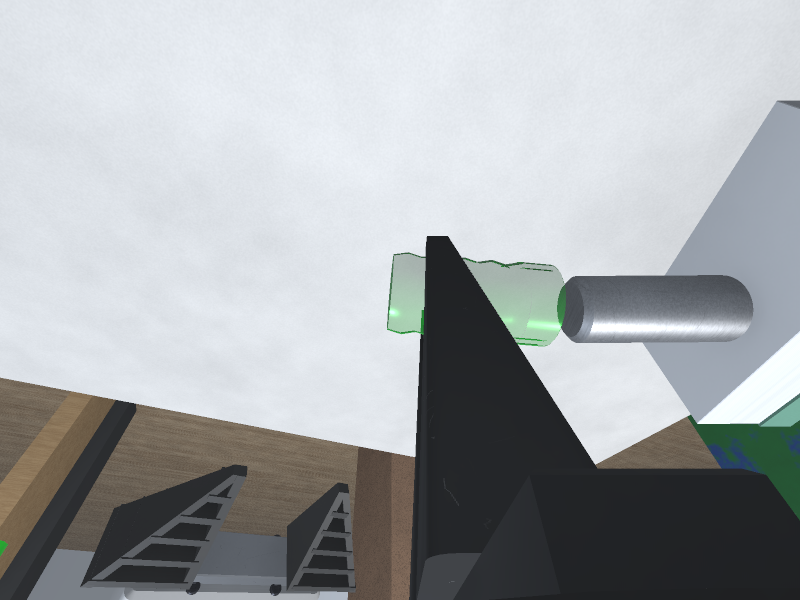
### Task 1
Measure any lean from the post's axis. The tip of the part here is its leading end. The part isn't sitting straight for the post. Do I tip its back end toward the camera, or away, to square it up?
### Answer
Away
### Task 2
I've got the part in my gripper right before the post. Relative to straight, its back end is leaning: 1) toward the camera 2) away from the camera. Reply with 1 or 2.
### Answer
1
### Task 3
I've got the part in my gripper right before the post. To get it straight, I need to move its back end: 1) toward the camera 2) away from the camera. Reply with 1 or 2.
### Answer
2
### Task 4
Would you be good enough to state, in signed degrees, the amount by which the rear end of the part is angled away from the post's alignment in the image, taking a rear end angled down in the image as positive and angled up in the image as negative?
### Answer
-5°
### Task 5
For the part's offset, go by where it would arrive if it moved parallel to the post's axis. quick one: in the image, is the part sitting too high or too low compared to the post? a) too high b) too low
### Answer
a
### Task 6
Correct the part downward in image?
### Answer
Yes
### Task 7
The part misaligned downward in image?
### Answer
No
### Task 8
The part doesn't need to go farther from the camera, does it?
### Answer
No, it doesn't.
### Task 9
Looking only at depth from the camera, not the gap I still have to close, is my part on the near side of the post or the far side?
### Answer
It's on the far side.
